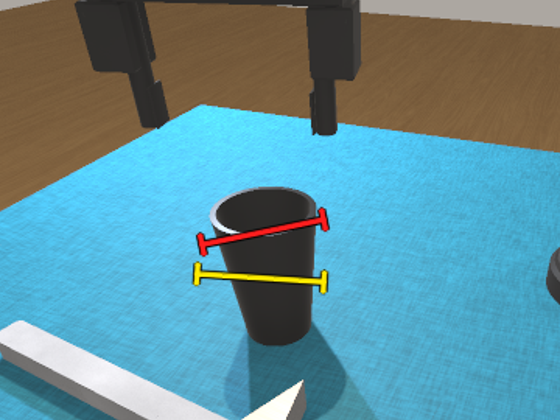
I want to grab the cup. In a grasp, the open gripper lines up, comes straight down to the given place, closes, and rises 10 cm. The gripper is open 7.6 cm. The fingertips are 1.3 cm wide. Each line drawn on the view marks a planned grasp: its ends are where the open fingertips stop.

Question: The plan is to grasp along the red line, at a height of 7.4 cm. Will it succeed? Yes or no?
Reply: Yes
